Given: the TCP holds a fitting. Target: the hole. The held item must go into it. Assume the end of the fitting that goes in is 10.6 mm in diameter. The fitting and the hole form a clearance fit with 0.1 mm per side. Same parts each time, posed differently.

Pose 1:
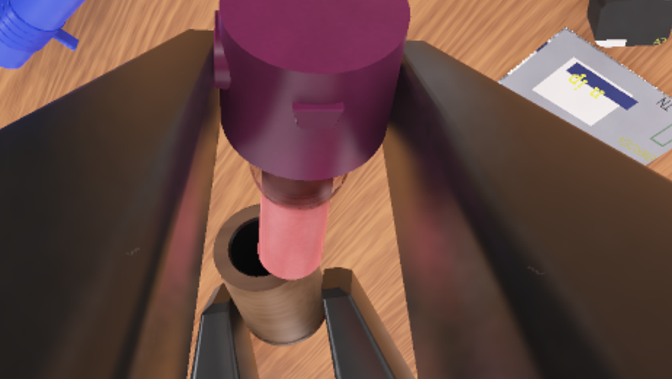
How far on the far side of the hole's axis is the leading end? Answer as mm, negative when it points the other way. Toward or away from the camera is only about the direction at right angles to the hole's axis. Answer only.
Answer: -5.1
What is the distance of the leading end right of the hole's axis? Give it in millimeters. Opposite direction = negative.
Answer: 4.1
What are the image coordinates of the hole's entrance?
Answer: (260, 245)
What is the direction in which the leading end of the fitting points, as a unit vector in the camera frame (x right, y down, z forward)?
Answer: [-0.04, 0.68, 0.73]

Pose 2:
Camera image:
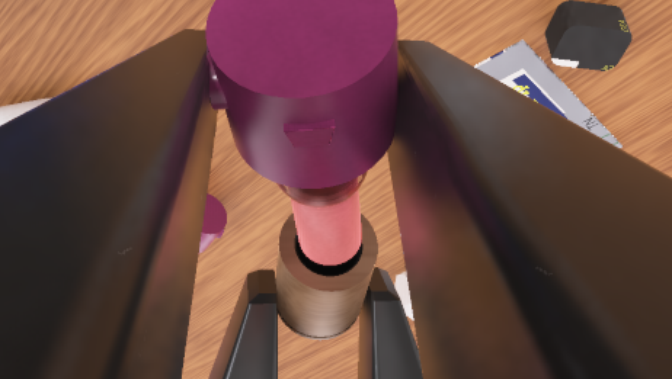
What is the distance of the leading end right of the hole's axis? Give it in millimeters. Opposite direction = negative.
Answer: 0.1
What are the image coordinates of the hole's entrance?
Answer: (328, 244)
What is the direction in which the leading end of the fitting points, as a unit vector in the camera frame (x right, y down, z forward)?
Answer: [0.12, 0.61, 0.79]

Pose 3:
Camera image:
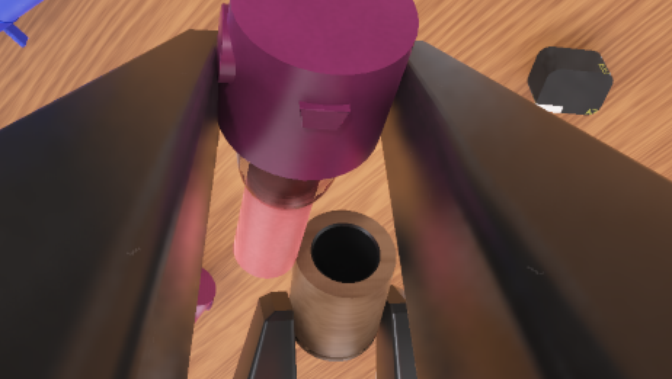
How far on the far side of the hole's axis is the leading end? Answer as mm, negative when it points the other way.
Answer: -2.4
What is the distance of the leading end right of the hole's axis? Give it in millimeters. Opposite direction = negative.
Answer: -13.3
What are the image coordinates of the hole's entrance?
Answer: (345, 252)
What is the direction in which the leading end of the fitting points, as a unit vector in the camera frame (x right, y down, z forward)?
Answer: [-0.14, 0.67, 0.73]
